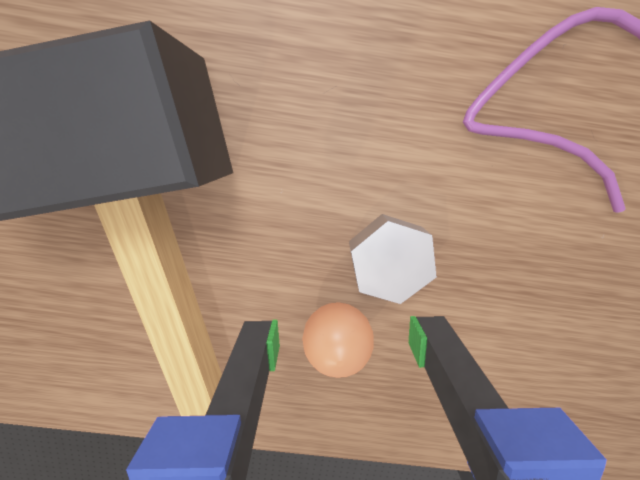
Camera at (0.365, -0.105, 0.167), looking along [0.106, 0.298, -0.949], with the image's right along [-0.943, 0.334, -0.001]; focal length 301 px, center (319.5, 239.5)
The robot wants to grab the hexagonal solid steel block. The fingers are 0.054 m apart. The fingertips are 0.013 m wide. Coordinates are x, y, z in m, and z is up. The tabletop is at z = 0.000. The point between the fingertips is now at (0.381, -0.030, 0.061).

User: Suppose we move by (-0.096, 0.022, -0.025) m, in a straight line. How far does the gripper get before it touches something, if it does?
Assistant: All the way
